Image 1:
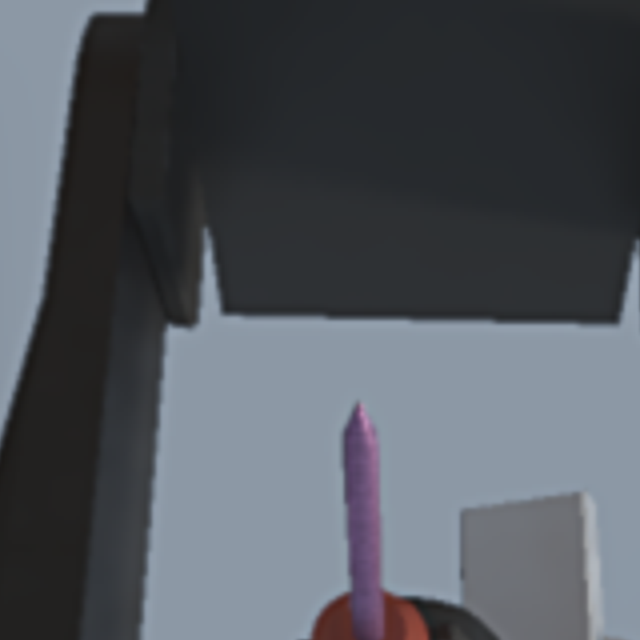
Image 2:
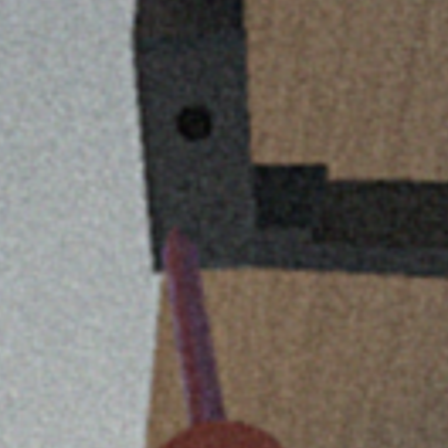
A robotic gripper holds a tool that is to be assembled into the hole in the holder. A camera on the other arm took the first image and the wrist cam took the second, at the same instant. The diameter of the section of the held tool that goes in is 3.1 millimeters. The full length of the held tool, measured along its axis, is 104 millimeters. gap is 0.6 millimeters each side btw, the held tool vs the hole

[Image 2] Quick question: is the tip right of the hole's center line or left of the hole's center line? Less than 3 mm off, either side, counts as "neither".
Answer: neither
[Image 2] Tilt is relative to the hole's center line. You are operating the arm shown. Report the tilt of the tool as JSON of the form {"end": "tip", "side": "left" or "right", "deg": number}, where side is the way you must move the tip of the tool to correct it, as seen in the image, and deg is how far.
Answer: {"end": "tip", "side": "right", "deg": 6}
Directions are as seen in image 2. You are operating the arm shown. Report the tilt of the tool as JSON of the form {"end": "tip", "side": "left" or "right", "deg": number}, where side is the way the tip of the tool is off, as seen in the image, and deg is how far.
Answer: {"end": "tip", "side": "left", "deg": 6}
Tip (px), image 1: (358, 404)
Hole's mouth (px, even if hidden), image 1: (354, 252)
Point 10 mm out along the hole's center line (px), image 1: (357, 327)
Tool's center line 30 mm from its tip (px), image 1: (366, 584)
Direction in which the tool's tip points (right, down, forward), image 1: [-0.04, -0.65, -0.76]
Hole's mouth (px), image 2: (194, 122)
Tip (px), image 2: (175, 229)
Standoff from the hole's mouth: 24.7 mm
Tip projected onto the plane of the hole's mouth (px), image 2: (179, 121)
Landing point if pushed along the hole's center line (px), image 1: (352, 234)
